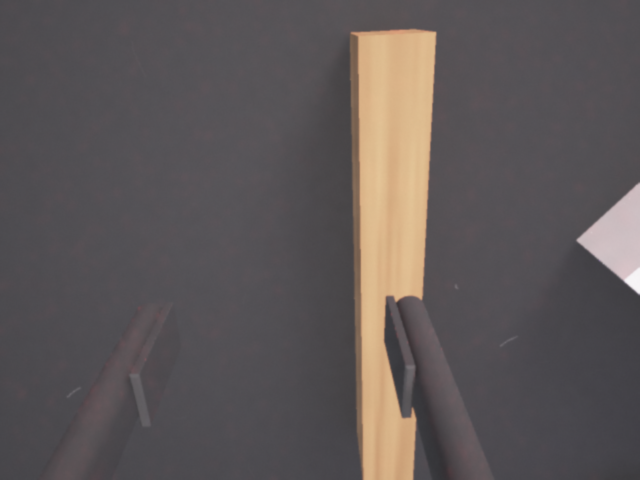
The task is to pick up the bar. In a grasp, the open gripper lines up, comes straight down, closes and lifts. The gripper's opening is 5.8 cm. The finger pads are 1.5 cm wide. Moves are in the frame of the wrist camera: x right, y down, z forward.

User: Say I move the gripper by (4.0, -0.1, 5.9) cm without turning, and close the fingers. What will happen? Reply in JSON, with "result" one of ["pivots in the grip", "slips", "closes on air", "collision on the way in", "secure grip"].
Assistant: {"result": "secure grip"}

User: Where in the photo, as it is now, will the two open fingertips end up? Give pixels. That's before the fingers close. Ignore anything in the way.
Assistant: (321, 295) and (463, 291)

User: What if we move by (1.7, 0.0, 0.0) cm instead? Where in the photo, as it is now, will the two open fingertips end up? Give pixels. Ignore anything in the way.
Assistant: (236, 324) and (443, 318)

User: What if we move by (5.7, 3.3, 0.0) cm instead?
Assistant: (380, 442) and (585, 436)

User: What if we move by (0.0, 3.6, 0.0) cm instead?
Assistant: (177, 451) and (384, 445)

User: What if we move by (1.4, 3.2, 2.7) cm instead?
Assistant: (244, 406) and (416, 401)

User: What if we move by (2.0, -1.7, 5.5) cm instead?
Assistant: (270, 255) and (417, 251)

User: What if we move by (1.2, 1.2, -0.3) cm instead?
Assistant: (218, 370) and (429, 363)

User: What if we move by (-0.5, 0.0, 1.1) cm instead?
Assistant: (174, 317) and (364, 312)
